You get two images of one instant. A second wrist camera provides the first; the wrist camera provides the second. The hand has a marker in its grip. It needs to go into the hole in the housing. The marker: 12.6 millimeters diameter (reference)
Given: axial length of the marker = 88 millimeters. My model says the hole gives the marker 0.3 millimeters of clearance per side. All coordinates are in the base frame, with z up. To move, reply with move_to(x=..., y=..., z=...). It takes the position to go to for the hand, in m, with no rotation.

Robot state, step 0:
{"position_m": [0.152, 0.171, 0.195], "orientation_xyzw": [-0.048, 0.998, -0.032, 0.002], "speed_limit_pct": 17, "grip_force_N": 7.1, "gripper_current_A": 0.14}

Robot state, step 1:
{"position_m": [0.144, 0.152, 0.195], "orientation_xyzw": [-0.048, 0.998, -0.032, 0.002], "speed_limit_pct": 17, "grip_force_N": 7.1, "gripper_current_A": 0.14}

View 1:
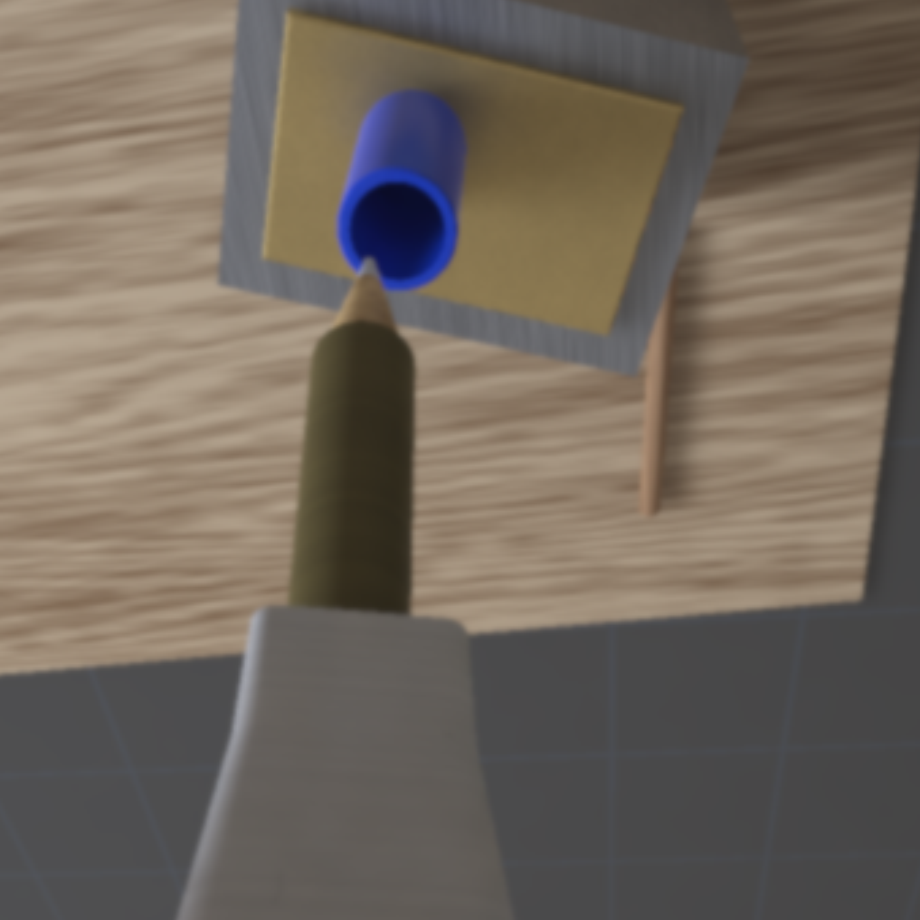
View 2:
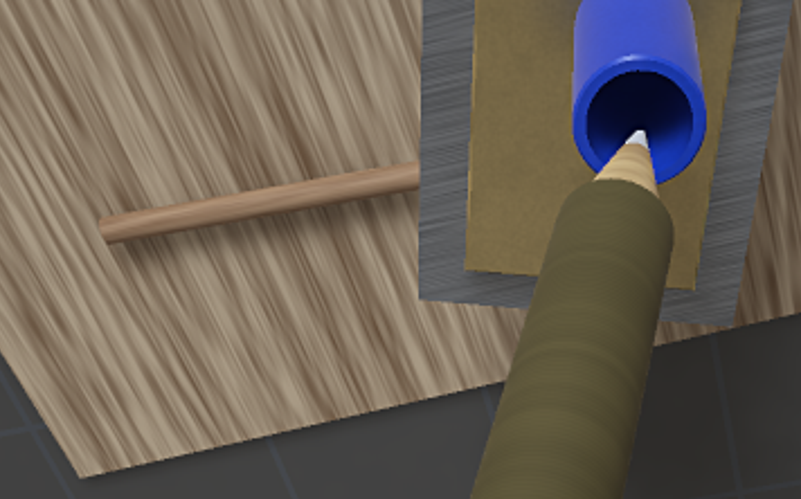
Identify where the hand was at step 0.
[0.152, 0.171, 0.195]
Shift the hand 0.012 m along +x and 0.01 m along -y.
move_to(x=0.156, y=0.142, z=0.195)
